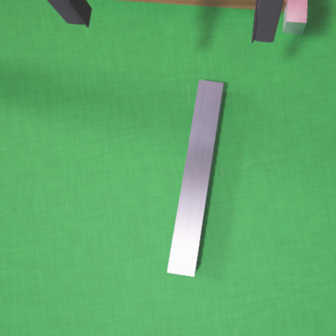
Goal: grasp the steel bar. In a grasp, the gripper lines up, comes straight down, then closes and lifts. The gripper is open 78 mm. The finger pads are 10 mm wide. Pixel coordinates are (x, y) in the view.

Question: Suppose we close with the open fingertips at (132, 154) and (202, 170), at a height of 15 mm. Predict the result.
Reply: A finger hits the steel bar on the way in.
